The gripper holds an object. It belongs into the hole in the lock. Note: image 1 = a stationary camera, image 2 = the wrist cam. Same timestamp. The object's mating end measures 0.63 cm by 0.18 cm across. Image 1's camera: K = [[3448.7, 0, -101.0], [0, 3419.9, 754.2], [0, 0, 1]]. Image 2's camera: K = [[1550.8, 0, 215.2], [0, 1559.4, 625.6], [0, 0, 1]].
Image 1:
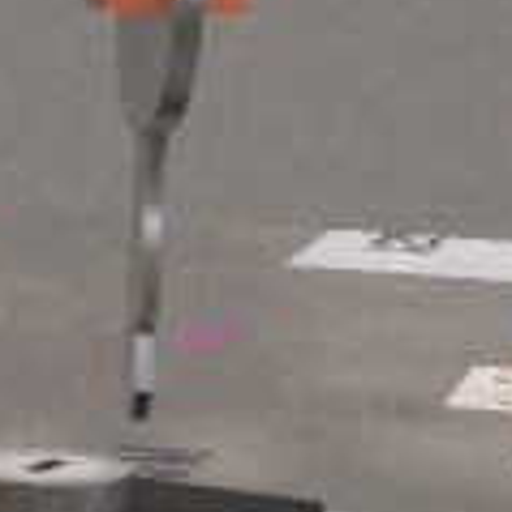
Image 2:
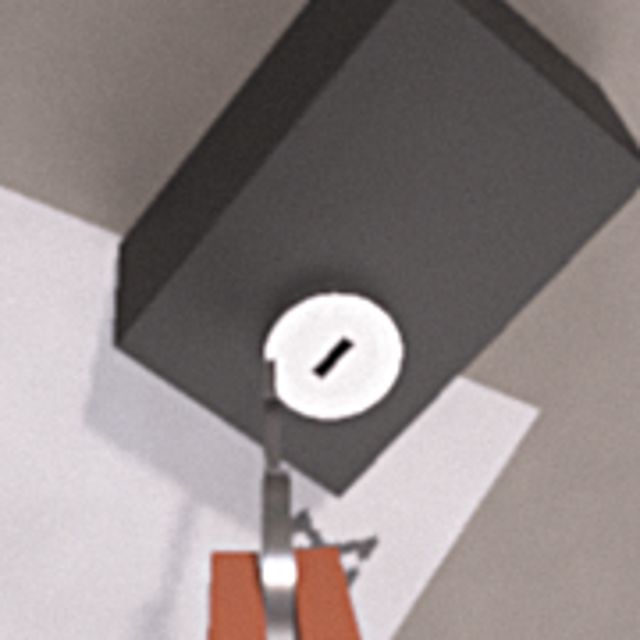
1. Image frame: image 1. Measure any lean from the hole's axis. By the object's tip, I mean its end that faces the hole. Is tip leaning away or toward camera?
toward

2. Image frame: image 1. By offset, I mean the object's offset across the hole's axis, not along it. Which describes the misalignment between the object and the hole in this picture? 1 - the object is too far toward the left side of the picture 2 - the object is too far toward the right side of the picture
2

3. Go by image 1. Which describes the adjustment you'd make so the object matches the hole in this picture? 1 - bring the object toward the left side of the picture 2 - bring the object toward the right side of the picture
1

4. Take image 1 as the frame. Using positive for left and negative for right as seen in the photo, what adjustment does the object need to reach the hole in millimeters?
+9 mm
